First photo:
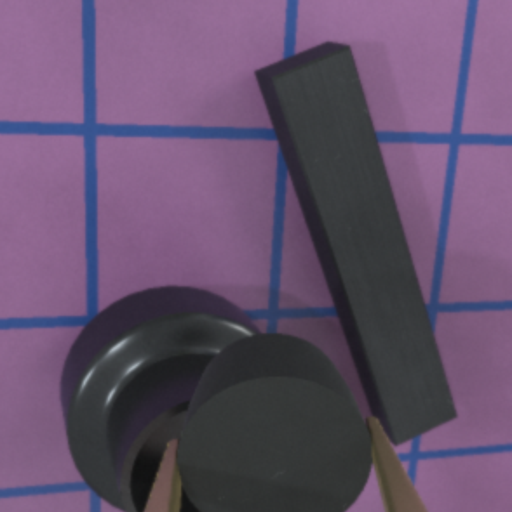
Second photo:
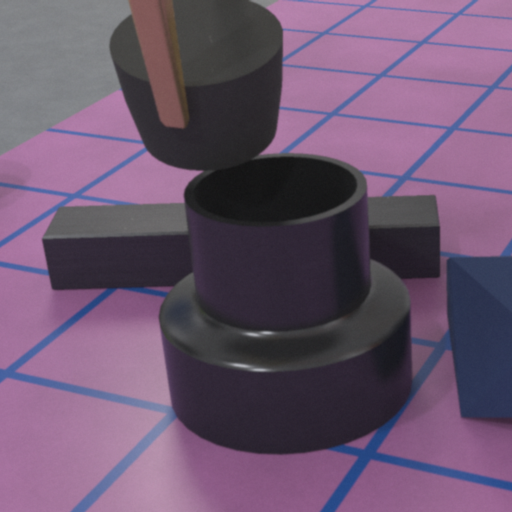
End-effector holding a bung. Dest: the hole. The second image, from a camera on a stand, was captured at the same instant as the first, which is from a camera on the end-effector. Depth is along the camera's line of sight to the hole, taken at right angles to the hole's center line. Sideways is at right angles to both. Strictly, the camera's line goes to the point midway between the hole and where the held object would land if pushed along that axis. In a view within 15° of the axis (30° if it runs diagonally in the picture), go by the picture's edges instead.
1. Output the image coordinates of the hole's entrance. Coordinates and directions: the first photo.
[210, 476]
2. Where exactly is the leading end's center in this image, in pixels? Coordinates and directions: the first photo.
[270, 397]
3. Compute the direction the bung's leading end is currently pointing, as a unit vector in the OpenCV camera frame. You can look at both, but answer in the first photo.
[-0.06, -0.47, 0.88]
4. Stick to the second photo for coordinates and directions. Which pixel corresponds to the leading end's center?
[209, 129]
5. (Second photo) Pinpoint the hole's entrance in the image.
[275, 187]
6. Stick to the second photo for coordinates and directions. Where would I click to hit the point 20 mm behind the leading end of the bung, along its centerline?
[198, 48]
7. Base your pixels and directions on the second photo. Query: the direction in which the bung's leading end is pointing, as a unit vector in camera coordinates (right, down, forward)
[0.00, 0.70, 0.71]
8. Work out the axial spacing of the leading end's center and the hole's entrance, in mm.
6 mm
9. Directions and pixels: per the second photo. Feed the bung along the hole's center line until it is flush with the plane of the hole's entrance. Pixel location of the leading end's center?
[212, 157]
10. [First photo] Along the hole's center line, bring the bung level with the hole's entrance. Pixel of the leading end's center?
[261, 384]
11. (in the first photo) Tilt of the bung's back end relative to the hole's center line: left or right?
left
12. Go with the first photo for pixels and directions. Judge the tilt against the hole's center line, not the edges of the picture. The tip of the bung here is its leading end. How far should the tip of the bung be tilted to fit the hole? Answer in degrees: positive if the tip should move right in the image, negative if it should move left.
-15°
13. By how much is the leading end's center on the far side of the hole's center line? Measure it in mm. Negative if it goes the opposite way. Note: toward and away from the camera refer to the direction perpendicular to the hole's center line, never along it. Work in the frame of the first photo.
-13
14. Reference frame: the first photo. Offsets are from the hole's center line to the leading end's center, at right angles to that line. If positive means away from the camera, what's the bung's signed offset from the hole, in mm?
-13 mm
